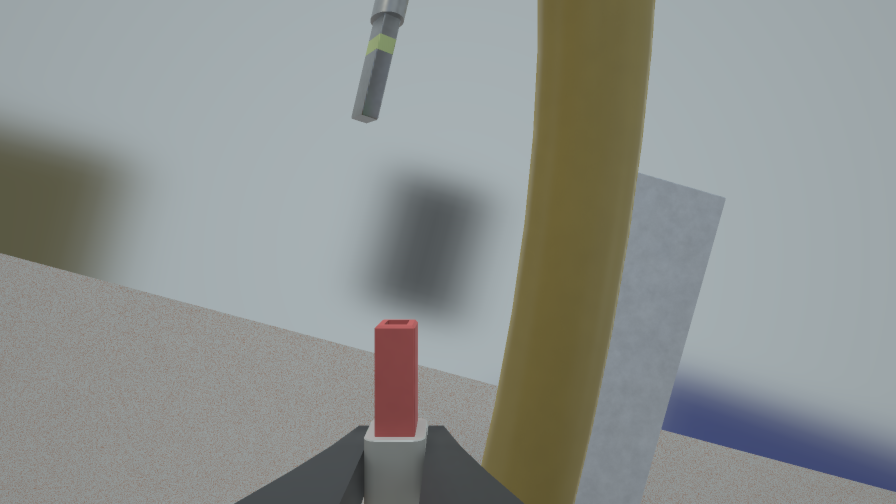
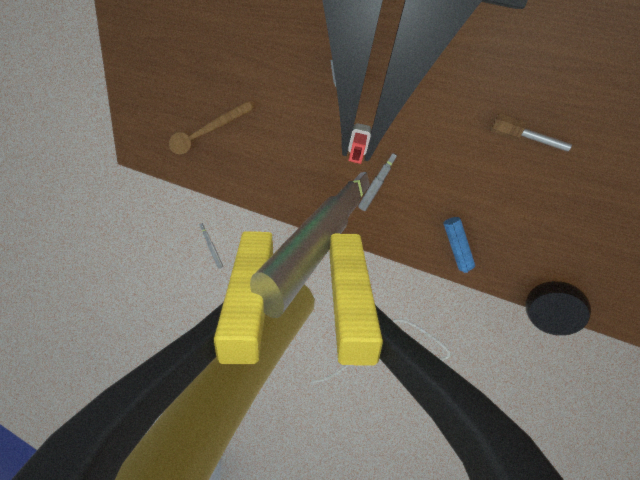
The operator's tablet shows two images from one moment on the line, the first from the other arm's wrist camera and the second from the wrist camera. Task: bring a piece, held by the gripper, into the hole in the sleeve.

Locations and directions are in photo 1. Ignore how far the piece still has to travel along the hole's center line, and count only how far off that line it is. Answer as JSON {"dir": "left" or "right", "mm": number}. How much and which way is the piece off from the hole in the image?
{"dir": "left", "mm": 5}

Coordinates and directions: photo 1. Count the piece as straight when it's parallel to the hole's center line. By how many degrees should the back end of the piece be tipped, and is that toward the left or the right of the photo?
13°, toward the left.

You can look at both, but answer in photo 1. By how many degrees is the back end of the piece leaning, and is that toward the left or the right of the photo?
13°, toward the right.

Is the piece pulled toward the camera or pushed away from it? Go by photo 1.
pulled

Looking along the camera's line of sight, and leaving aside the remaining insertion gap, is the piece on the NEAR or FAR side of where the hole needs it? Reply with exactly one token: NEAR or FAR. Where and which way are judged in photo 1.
NEAR

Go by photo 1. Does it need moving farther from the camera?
Yes.
